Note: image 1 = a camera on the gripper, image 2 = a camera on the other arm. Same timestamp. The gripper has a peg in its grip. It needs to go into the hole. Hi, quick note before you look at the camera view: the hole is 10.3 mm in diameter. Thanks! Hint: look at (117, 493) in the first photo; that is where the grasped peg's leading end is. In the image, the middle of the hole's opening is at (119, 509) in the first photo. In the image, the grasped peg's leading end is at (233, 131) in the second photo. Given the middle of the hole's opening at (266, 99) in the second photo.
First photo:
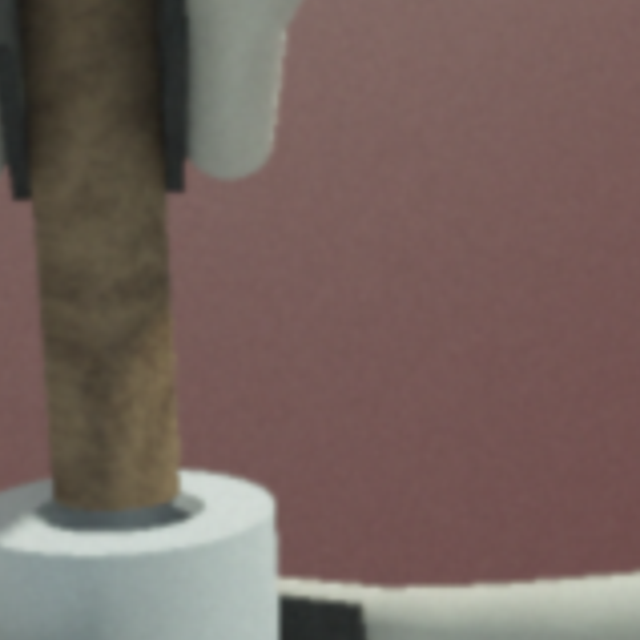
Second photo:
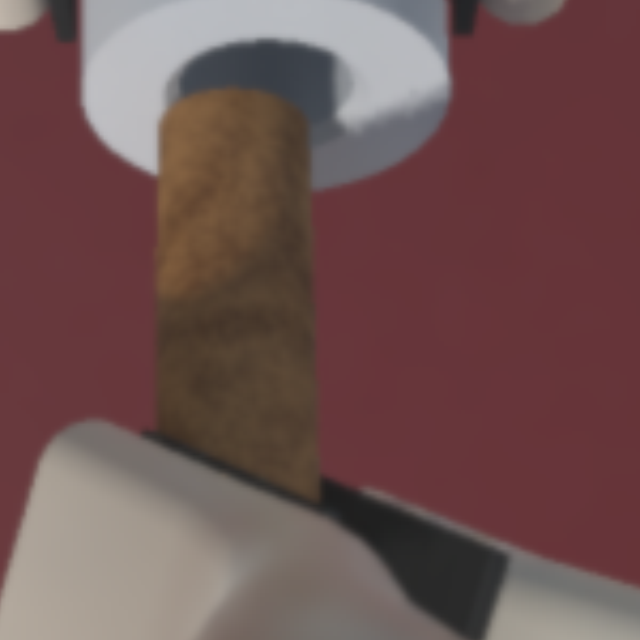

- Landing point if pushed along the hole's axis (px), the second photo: (233, 129)

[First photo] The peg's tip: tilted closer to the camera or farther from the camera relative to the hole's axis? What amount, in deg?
0°

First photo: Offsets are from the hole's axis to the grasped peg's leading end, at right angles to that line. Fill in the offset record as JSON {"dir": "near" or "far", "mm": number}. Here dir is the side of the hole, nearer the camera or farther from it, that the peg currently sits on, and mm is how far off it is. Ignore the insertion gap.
{"dir": "far", "mm": 3.8}
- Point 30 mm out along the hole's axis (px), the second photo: (275, 574)
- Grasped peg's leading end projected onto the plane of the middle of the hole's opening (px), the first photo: (117, 495)
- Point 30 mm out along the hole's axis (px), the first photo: (92, 66)
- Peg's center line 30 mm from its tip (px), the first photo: (90, 61)
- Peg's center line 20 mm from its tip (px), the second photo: (237, 432)
